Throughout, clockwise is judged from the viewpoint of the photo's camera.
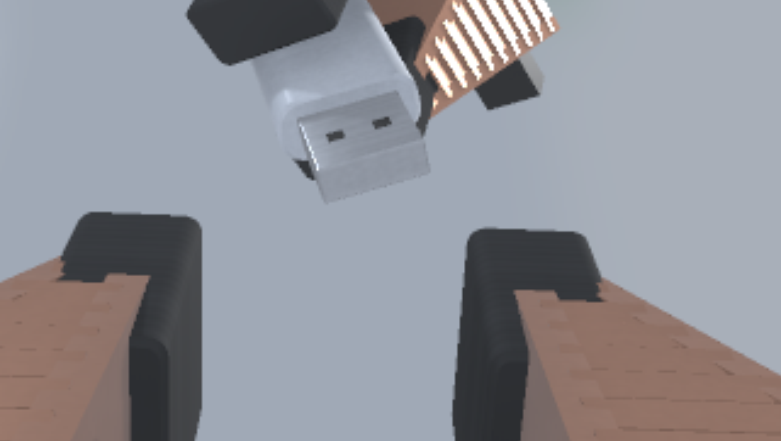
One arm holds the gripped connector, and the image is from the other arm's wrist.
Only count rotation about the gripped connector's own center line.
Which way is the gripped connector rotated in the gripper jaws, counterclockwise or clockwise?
Clockwise
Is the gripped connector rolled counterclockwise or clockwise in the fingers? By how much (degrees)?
19° clockwise
